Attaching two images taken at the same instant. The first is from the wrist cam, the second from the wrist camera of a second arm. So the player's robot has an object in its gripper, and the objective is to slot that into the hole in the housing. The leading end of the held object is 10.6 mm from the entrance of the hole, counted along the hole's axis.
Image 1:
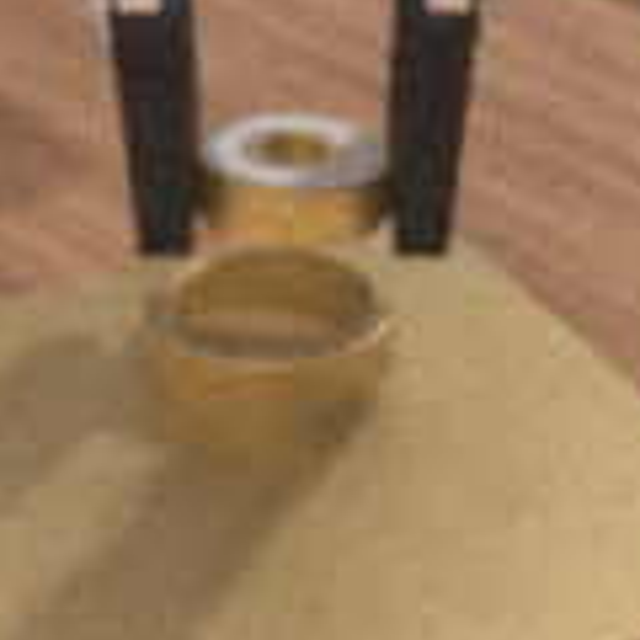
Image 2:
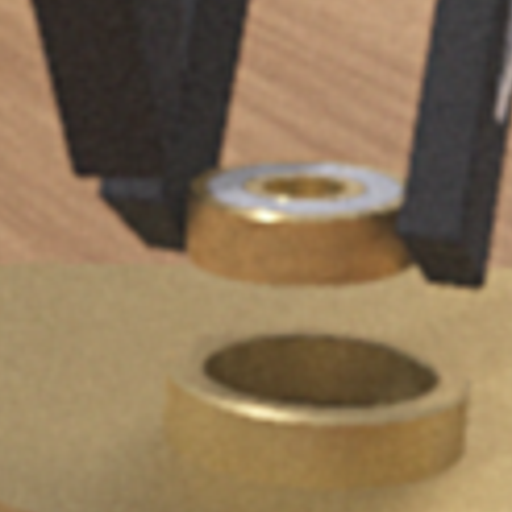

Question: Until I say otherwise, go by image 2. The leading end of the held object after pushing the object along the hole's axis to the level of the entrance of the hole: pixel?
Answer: (294, 369)

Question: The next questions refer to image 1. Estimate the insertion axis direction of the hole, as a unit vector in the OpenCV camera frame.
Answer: [0.00, 0.90, 0.44]

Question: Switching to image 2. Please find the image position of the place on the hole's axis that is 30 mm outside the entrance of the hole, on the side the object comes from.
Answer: (346, 42)

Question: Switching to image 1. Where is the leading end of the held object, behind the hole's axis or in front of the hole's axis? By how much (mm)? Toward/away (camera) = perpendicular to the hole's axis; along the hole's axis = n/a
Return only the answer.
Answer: 0.8 mm behind

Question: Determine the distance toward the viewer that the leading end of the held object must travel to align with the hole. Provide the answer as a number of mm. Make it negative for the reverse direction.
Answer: 0.8

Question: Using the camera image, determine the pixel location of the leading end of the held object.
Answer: (291, 204)

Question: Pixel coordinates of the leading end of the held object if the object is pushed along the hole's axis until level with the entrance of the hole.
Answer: (291, 292)

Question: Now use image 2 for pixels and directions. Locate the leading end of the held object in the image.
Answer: (303, 255)

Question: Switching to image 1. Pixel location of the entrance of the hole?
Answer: (271, 296)

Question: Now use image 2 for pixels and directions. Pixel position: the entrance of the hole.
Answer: (319, 369)

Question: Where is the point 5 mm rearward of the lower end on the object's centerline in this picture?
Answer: (304, 200)

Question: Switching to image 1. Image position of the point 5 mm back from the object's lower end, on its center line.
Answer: (294, 160)

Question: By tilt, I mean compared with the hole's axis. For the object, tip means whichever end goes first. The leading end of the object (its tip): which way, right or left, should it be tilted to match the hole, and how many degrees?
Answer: Right, 3°

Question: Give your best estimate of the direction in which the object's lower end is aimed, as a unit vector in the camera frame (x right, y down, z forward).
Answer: [-0.05, 0.90, 0.43]

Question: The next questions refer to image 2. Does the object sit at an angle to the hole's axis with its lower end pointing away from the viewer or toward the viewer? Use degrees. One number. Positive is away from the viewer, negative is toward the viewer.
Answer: 0

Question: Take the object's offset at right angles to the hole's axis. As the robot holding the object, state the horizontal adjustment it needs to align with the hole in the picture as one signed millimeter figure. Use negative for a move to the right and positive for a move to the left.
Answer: -2.3 mm
